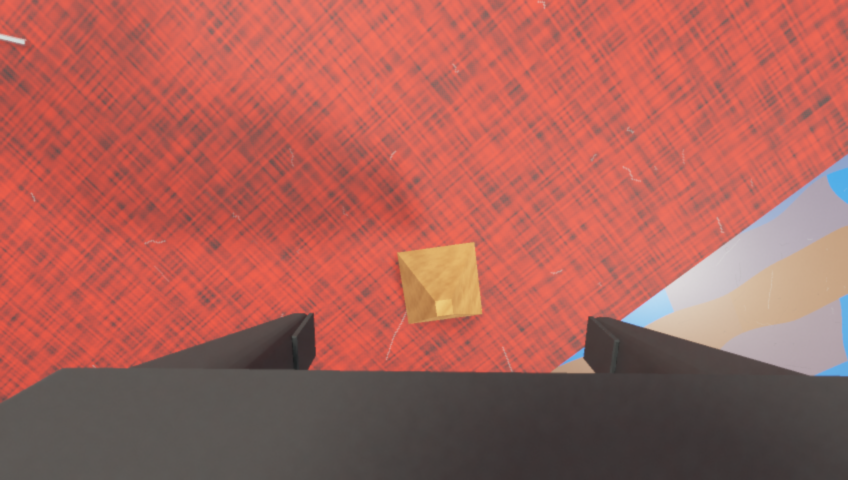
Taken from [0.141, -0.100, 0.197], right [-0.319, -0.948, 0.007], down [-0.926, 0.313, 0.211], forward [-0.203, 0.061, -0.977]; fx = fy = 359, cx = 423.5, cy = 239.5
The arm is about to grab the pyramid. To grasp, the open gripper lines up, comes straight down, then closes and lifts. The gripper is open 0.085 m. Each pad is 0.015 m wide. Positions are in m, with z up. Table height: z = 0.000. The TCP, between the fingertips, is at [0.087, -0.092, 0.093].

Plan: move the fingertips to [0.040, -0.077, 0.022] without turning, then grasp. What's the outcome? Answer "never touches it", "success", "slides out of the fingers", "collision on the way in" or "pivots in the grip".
never touches it

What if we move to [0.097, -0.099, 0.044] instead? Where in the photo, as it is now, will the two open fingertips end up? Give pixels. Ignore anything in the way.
[354, 257] and [546, 259]

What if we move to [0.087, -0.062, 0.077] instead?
[251, 337] and [485, 340]

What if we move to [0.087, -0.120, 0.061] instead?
[404, 275] and [618, 278]

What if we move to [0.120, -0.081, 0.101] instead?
[224, 254] and [532, 259]
